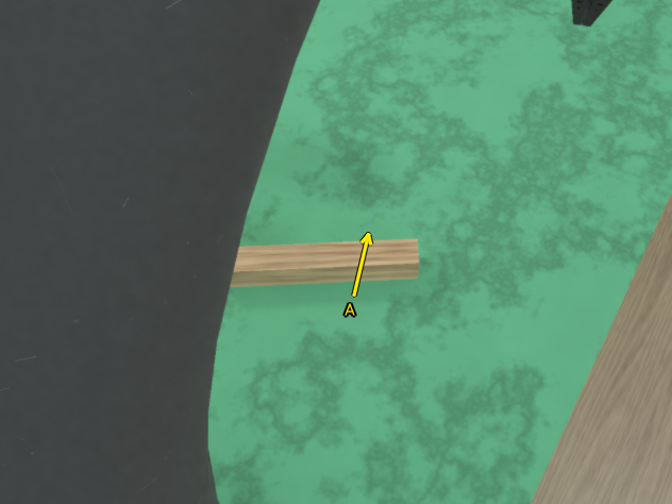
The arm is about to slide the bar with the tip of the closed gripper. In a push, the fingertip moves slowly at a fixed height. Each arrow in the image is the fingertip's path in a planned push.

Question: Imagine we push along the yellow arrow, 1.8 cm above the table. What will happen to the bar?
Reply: It slides, and turns counterclockwise by about 30° (seen from above).
